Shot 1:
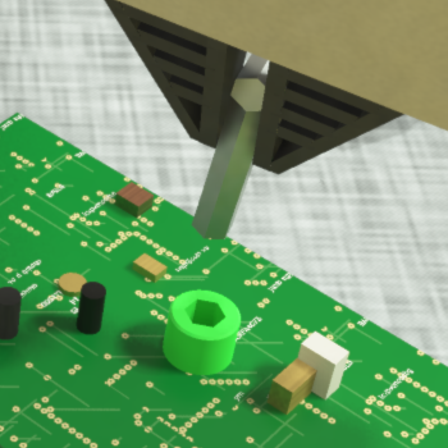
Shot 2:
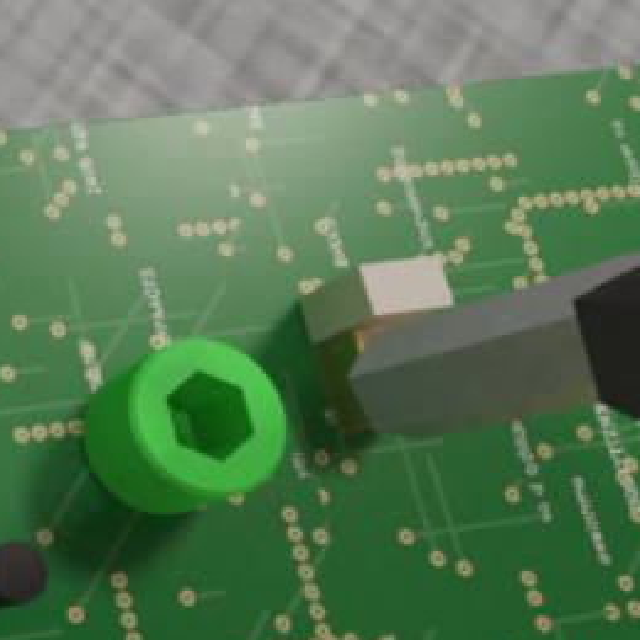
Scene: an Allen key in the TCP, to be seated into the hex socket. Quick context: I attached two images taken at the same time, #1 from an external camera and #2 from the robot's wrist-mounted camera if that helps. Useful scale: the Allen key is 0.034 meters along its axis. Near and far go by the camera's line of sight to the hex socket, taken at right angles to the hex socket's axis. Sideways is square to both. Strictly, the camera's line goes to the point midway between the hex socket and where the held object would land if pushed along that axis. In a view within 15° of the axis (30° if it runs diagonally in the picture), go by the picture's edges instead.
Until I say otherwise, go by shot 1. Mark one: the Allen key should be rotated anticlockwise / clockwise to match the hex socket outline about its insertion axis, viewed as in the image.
clockwise
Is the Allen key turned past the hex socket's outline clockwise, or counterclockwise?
counterclockwise
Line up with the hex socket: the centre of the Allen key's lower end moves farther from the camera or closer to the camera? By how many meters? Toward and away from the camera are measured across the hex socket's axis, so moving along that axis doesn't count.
0.0022 m farther
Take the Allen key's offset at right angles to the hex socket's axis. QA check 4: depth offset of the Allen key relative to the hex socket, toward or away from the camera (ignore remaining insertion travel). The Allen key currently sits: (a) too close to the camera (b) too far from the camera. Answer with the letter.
a
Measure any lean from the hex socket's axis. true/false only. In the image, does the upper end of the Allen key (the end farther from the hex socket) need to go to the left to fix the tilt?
true
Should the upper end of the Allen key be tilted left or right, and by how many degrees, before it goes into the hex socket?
Left, 5 degrees
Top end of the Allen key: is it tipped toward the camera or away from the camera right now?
toward
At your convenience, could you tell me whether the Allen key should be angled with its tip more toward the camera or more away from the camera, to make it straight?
Toward
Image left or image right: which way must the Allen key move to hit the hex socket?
Image right
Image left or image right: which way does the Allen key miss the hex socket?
Image left
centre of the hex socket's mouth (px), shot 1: (205, 313)
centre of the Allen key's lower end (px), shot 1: (211, 227)
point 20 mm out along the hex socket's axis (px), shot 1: (224, 220)
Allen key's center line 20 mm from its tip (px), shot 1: (241, 136)
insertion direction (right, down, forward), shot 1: [-0.02, 0.73, 0.69]
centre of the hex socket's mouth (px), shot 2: (210, 415)
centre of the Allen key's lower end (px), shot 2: (391, 388)
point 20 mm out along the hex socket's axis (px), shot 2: (382, 339)
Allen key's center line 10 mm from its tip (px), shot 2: (544, 349)
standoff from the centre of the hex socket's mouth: 0.0201 m
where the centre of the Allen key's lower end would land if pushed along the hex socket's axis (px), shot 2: (215, 455)
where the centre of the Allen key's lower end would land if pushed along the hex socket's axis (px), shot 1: (192, 320)
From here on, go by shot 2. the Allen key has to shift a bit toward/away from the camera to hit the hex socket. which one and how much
away, 1.1 mm
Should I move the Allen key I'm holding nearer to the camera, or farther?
I should move it farther.
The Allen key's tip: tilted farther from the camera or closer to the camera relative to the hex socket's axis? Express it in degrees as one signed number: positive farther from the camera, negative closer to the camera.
-6
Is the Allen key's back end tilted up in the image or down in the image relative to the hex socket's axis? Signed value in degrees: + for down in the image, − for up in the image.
+5
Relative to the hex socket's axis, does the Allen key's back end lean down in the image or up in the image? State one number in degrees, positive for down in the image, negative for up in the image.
+5
